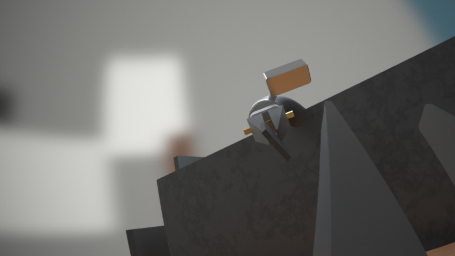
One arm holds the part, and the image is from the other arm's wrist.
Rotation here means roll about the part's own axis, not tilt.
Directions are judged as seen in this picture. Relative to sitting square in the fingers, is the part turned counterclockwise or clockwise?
Counterclockwise

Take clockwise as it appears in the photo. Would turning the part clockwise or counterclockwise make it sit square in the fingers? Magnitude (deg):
Clockwise, 21°
